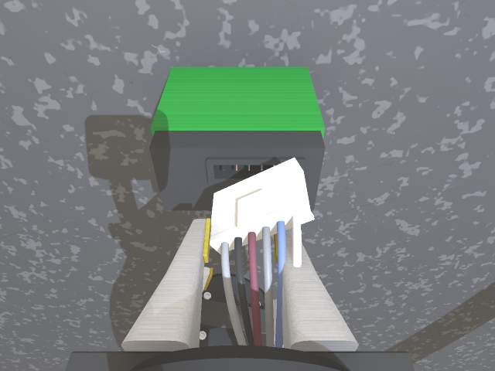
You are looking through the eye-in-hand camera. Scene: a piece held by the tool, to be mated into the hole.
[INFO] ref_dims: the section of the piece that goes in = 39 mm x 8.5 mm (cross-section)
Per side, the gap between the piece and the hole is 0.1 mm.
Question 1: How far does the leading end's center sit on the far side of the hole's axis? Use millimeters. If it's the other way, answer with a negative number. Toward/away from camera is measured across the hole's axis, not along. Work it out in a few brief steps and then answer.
Leading end at [257, 182], hole at [255, 172]
Gap along the axis ≈ 14.7 mm
Pushed straight in, it lands at [256, 160]
Its miss has a component of 11.7 px towards the camera
Scale that way ≈ 1.66 px/mm
Offset = 11.7 / 1.66 = 7.0 mm
=> -7.0
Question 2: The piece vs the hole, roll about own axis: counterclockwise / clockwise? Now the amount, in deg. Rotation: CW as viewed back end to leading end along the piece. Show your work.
Across its leading end, its midline runs from [219, 198] to [299, 163]
Matched to the hole, that would run from [211, 182] to [303, 182]
So it's rolled about 31° counterclockwise
=> Counterclockwise, 31°
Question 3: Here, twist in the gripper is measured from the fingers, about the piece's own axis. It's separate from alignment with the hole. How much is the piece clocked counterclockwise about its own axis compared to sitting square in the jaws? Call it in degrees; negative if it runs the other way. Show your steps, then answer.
Across its leading end, its midline runs from [219, 198] to [299, 163]
Square in the fingers, that would run from [211, 182] to [303, 182]
So it's rolled about 31° counterclockwise
=> 31
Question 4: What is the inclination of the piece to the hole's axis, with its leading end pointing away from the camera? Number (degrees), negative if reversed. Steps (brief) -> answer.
Leading end at [257, 182]
20 mm back along its center line: [258, 217]
If it were straight, that would be at [258, 217]
The difference has a component of 0.0 px towards the camera
At about 1.74 px/mm, that's 0.0 / 1.74 = 0.0 mm
Its back end leans asin(0.0 / 20) = 0° that way
=> 0
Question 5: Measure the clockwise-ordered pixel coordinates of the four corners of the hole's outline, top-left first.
[213, 164], [298, 164], [296, 178], [214, 178]
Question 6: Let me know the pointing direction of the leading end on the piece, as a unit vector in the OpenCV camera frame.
[0.00, -0.68, 0.73]
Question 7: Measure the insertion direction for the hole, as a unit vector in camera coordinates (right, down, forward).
[0.00, -0.68, 0.73]
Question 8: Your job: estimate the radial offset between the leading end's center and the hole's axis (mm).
7.1 mm
